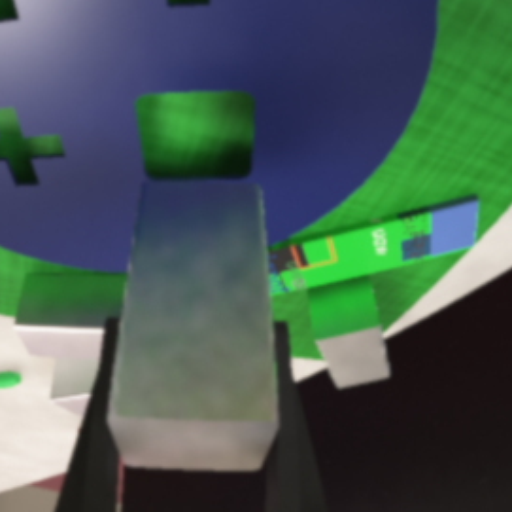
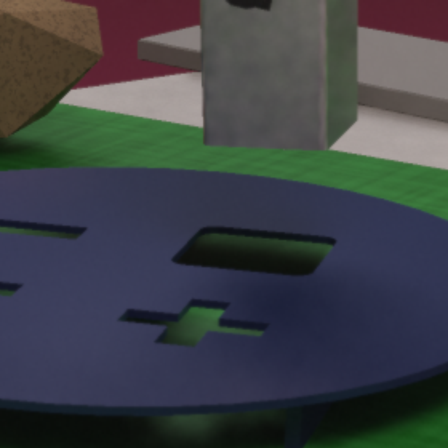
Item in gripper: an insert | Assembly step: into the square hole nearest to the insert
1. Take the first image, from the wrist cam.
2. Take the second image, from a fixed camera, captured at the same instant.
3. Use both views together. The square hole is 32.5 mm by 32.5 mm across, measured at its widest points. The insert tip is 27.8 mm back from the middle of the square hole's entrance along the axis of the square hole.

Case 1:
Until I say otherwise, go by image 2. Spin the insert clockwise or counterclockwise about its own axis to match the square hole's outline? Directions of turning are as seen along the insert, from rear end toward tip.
Counterclockwise
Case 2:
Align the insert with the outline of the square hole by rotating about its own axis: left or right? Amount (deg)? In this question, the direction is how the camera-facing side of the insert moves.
Right, 3°
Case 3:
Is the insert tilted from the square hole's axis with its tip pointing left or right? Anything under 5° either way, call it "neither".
neither
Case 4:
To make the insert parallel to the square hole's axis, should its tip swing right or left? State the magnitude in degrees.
Left, 3°
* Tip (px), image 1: [199, 224]
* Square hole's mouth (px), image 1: [196, 139]
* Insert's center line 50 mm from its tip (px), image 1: [193, 412]
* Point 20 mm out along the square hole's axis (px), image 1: [196, 189]
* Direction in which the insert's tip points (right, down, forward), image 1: [0.05, -0.74, 0.68]
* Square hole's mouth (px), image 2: [255, 250]
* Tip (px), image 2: [281, 131]
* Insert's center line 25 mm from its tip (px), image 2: [279, 20]
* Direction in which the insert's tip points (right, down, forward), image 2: [0.06, 0.93, 0.37]
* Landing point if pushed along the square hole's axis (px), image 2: [276, 251]
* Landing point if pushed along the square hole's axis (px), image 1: [199, 152]
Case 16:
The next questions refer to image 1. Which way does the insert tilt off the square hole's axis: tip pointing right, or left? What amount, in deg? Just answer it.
Right, 1°
